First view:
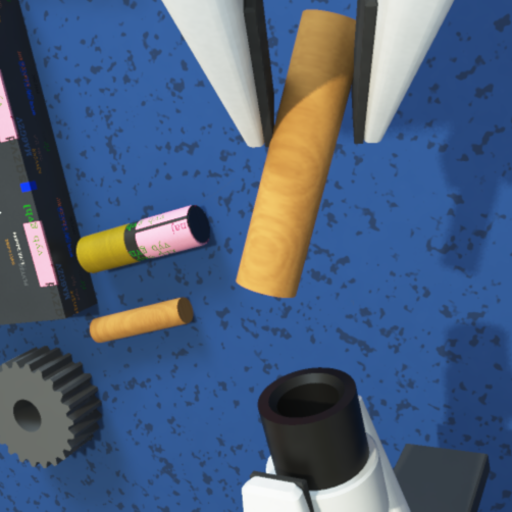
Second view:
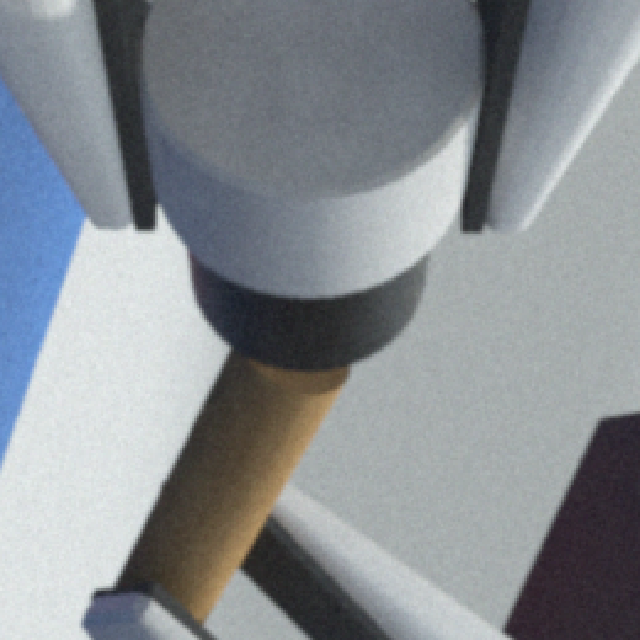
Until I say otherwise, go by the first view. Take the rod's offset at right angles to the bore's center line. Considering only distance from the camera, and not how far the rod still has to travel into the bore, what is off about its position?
It is too far from the camera

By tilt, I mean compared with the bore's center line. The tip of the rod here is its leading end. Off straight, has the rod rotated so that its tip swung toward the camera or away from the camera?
Toward the camera

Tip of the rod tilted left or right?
Left

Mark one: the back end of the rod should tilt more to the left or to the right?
left

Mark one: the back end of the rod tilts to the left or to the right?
right

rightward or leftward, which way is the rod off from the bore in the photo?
leftward

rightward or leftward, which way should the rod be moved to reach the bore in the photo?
rightward
